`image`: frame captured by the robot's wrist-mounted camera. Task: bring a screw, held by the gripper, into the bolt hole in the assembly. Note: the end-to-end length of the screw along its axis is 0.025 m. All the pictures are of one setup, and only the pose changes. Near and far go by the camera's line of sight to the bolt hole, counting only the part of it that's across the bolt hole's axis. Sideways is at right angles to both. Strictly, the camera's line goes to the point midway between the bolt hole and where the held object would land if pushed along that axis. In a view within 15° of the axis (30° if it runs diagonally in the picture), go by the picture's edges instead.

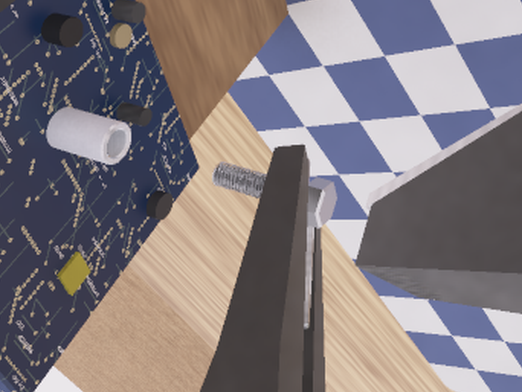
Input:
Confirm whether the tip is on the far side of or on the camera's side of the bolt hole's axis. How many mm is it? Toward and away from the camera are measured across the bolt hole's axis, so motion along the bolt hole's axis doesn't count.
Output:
0.0 mm

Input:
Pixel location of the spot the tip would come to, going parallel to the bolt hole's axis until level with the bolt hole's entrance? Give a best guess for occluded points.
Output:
(117, 143)

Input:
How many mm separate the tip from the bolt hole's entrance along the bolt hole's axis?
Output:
26.1 mm

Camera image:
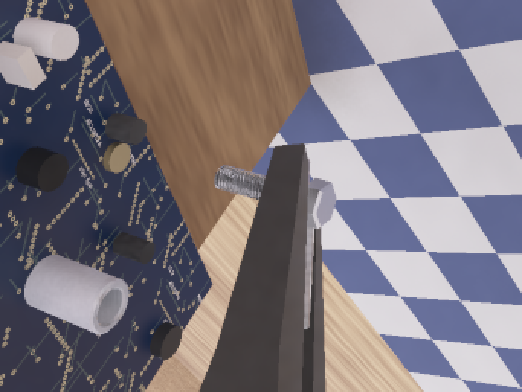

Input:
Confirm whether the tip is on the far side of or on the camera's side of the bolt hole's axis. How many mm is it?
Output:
14.6 mm to the far side

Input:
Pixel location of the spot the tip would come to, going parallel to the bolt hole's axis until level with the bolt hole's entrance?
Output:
(211, 173)

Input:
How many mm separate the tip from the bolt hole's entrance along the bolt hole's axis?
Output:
2.4 mm

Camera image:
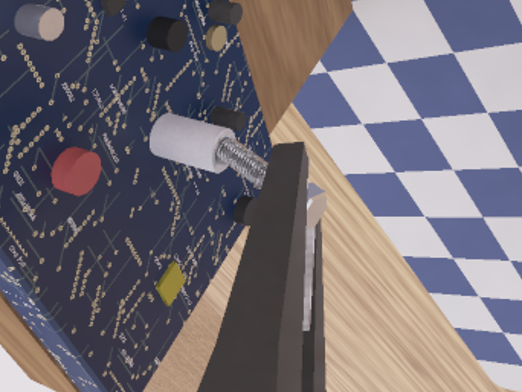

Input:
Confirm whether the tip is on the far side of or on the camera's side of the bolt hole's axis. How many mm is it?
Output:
1.3 mm to the camera's side

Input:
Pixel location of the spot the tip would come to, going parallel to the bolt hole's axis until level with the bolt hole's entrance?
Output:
(222, 146)

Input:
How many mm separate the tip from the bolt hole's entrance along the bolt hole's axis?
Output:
0.8 mm
